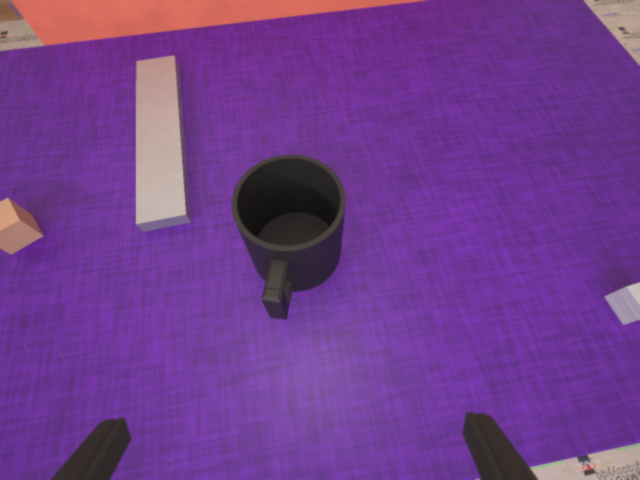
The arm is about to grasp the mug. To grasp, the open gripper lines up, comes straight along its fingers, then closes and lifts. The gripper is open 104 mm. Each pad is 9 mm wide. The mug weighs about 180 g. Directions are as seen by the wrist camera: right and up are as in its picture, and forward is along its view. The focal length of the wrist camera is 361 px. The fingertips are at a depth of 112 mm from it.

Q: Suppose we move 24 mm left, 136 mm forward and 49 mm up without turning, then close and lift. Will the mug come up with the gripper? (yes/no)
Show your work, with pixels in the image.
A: Open fingertips: (198, 254) and (349, 251)
Their height above the table: 49 mm
Way in: clear.
The fingers overlap it by 29 mm from their tips.
Width at the pads: 24 mm
Once gripped, the pads press on it head-on.
Weight: about 180 g
Center of mass: (292, 238)
The pads can hold that.
Answer: yes

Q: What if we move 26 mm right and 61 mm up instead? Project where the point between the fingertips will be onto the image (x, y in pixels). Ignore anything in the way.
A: (381, 229)

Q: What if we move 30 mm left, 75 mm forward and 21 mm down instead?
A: (247, 391)

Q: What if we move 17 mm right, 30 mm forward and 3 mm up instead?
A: (343, 379)

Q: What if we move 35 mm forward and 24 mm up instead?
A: (302, 322)

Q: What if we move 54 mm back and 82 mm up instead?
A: (274, 90)

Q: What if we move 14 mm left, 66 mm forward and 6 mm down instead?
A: (275, 369)

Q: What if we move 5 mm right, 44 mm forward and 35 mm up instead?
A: (314, 291)

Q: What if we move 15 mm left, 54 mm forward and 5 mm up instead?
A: (272, 354)
